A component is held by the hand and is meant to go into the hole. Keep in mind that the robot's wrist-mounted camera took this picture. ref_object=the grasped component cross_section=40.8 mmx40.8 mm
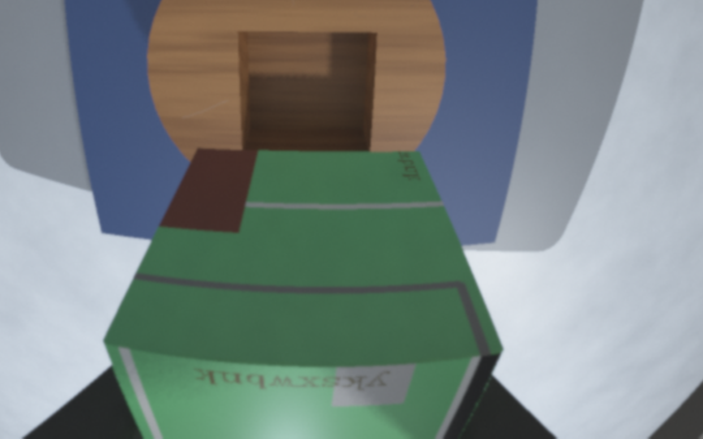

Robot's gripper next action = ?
It's lined up and straight, so slide it straight in.
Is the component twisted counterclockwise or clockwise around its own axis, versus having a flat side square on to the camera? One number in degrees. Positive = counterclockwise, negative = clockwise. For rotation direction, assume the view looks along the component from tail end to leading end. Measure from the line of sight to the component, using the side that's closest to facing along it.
-0.1
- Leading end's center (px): [306, 239]
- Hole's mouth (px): [306, 97]
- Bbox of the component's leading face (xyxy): [197, 147, 419, 305]
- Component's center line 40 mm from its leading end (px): [300, 409]
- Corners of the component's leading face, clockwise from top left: [197, 147], [419, 150], [394, 305], [214, 302]
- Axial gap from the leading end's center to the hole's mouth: 76.6 mm
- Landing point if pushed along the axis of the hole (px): [309, 102]
